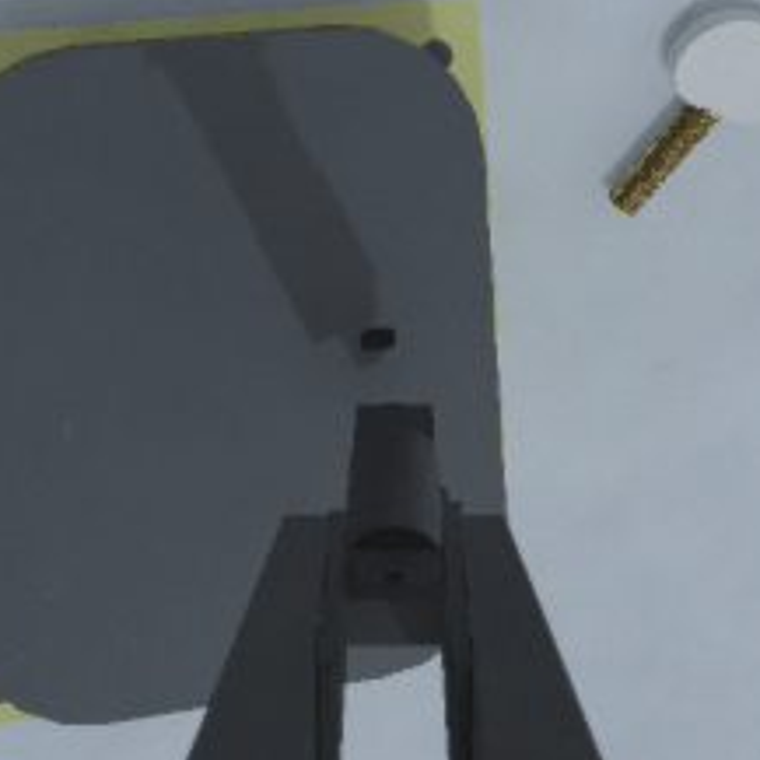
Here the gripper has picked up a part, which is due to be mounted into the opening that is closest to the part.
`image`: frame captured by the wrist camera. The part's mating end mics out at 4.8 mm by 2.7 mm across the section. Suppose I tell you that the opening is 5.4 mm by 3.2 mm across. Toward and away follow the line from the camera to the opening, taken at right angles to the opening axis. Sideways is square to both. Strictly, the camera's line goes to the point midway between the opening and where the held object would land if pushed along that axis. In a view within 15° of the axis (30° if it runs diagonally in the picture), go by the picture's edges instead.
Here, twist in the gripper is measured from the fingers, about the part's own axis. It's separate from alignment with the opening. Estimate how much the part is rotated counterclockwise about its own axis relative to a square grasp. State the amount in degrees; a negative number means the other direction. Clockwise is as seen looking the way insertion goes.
0

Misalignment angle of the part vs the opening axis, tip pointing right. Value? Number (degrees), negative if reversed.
10

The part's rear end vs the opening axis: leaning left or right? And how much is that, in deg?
left, 10 degrees

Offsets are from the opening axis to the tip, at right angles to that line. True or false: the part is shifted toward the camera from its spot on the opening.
False

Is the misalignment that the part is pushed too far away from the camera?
Yes

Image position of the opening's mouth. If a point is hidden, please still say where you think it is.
(378, 339)

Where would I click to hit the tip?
(394, 412)

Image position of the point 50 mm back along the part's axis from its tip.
(394, 590)

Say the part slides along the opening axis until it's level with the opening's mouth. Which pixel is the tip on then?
(387, 400)

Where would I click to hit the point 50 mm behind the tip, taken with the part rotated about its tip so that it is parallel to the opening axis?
(483, 576)

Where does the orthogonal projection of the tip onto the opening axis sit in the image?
(384, 349)
